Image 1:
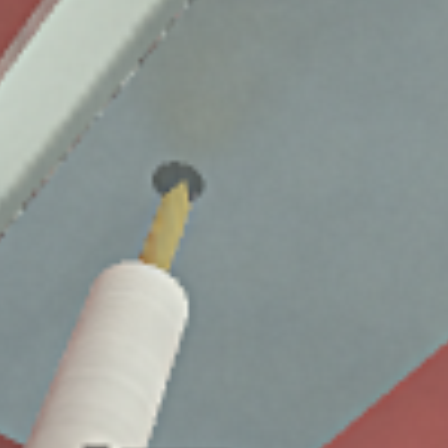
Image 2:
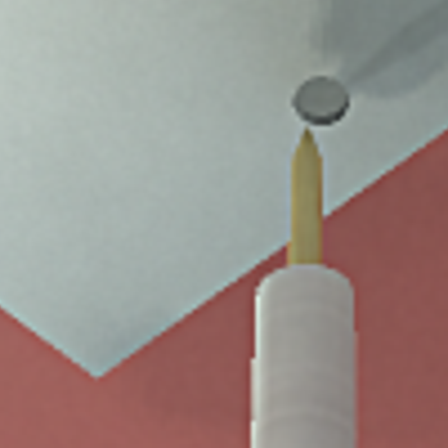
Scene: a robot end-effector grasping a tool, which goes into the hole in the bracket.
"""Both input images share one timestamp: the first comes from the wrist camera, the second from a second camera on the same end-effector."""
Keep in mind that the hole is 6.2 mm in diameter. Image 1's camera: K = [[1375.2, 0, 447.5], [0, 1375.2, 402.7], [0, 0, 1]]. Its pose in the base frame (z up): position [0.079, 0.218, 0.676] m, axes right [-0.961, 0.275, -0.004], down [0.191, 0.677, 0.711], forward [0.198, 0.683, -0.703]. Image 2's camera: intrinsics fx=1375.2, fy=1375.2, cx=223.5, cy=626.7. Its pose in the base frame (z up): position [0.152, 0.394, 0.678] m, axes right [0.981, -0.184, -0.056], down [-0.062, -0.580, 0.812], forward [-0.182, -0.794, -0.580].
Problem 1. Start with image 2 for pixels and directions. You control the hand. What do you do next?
Swing the tool's back end 7 deg toward the viewer, pivoting on its leading end. Shift the tool 1 mm to the right and 2 mm toward the viewer. Then guide it straight in.

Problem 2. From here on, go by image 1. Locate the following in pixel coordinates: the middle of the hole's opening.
x=178, y=183

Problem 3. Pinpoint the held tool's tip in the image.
x=183, y=183

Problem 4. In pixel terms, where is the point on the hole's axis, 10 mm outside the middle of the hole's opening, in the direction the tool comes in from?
x=165, y=234

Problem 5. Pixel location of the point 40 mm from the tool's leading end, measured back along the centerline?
x=106, y=392

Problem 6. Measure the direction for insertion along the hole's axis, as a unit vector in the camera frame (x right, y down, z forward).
[0.00, -0.71, 0.70]

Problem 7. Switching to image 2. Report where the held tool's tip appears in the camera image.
x=307, y=128

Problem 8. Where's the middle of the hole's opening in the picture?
x=321, y=101

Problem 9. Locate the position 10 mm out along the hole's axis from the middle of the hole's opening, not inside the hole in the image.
x=320, y=156

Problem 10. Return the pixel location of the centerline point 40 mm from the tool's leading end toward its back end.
x=303, y=416

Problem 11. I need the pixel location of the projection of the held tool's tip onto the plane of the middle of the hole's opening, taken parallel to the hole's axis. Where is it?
x=307, y=114

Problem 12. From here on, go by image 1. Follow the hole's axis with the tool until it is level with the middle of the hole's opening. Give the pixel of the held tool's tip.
x=186, y=170

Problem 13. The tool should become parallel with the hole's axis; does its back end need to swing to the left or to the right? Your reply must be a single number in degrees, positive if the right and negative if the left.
4

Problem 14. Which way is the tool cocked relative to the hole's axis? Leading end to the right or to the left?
right
